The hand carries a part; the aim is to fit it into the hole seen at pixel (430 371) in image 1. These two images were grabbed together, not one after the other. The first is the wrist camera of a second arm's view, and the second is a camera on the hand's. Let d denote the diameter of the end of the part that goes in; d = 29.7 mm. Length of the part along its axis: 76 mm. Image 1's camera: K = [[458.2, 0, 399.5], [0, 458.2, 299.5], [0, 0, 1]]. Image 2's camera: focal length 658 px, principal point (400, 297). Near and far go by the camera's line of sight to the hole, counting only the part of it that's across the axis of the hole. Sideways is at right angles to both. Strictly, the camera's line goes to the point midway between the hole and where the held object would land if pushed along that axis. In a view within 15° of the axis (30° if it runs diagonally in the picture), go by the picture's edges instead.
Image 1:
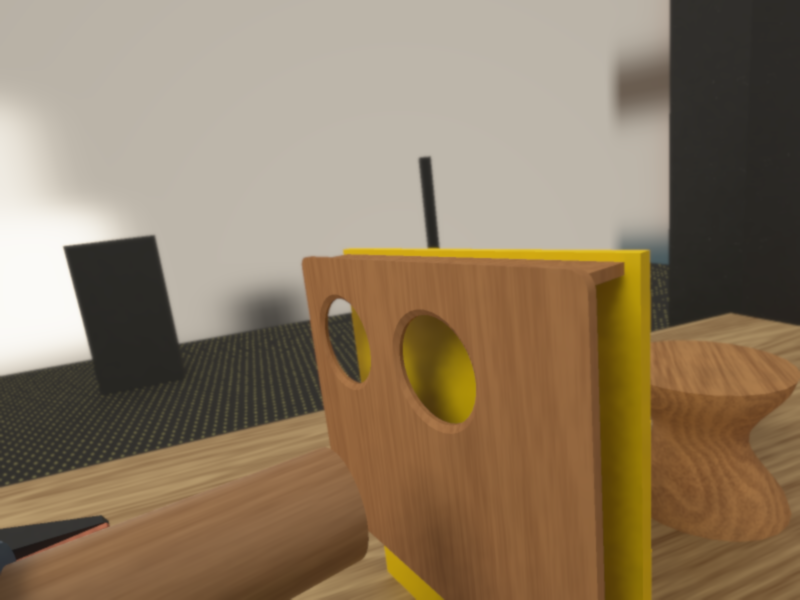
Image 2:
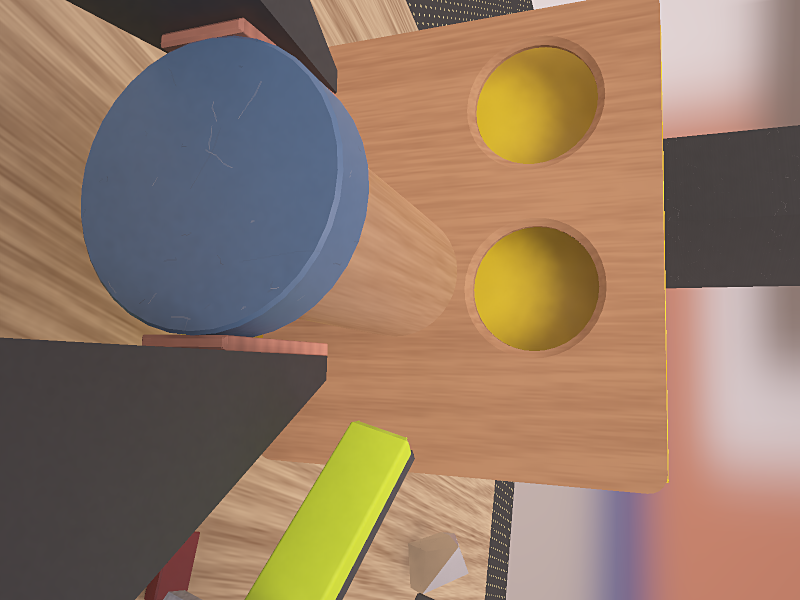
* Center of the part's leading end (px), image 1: (338, 502)
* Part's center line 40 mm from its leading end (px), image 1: (175, 577)
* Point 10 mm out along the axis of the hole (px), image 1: (404, 382)
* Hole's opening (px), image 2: (532, 287)
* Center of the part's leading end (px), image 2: (395, 273)
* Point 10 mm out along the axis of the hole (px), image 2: (525, 282)
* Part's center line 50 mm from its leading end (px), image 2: (296, 226)
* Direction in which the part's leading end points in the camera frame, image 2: [0.32, 0.12, 0.94]
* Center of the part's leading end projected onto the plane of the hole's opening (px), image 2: (444, 291)
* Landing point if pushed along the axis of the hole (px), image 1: (439, 448)
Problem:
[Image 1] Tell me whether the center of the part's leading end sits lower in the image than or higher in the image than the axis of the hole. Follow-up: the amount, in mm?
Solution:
Lower, 21.8 mm
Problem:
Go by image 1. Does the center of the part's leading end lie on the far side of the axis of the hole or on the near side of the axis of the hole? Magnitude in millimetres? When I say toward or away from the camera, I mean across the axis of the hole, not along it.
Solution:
Far side, 12.8 mm
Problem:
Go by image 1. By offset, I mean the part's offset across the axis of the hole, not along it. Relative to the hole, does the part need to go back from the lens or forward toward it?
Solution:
Forward toward the lens, 12.8 mm.
